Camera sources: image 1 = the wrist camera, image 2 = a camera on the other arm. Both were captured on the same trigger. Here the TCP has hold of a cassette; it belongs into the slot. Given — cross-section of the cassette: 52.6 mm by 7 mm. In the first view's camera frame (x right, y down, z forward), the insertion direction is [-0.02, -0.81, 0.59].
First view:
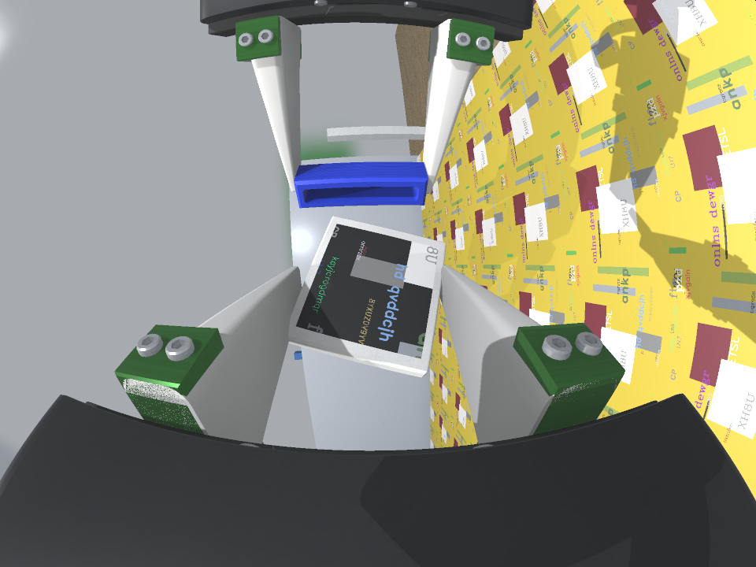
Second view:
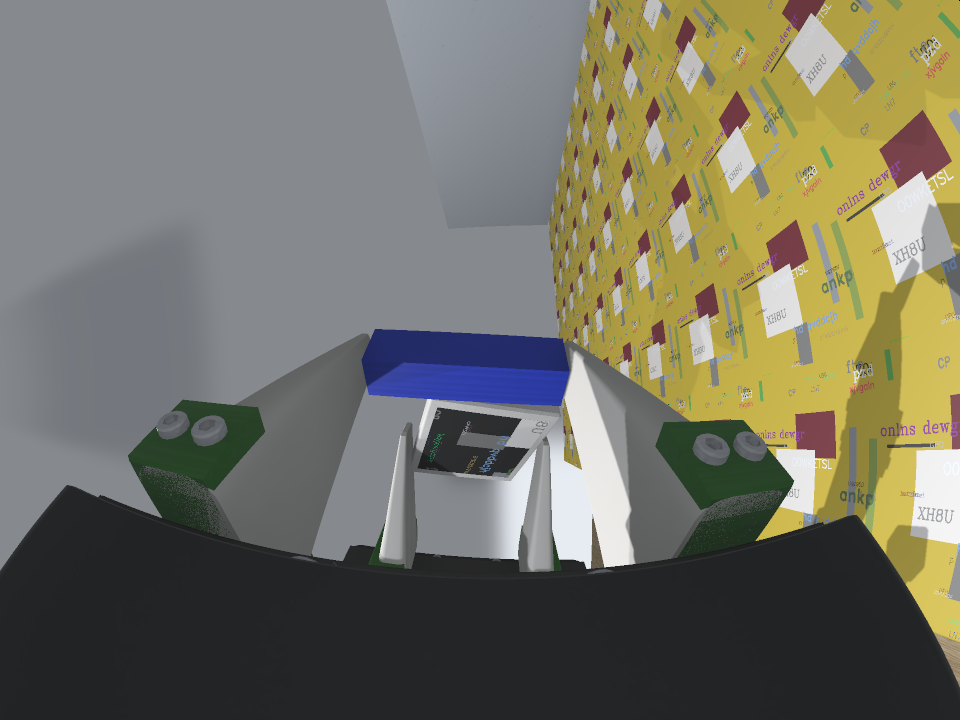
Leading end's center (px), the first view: [388, 232]
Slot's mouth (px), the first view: [360, 194]
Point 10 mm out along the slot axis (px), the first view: [360, 207]
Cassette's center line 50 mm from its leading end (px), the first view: [360, 333]
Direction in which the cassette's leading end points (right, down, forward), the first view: [0.23, -0.83, 0.50]
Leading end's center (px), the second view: [499, 400]
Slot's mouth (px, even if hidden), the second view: [465, 386]
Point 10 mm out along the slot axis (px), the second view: [464, 406]
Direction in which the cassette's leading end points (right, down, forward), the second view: [0.27, -0.67, -0.70]
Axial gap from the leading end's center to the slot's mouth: 15.9 mm
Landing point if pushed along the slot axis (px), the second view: [502, 368]
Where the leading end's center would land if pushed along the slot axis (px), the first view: [386, 210]

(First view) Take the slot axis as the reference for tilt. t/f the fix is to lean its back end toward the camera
true

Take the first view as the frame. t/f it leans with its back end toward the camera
false

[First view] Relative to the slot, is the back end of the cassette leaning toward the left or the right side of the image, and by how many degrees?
Toward the left side, 15 degrees

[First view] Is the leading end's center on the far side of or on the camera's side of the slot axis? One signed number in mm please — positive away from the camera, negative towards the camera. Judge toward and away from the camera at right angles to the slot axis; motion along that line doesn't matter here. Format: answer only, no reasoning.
10.1

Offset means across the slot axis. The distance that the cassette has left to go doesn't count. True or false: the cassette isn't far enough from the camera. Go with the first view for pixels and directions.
False

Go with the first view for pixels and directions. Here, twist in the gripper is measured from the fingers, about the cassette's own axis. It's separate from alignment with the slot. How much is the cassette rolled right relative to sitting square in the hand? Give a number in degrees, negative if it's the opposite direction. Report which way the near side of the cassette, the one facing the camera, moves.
5

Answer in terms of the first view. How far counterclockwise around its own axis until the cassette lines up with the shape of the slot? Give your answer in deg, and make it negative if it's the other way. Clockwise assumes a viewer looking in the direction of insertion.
6

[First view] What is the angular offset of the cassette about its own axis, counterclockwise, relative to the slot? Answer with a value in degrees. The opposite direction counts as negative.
-6

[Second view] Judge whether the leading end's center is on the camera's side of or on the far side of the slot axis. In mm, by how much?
Far side, 9.8 mm

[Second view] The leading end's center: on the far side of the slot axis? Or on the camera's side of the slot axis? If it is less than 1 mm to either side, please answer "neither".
Far side

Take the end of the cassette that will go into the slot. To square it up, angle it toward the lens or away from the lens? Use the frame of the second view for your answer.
Away from the lens

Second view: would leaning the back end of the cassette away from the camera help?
no
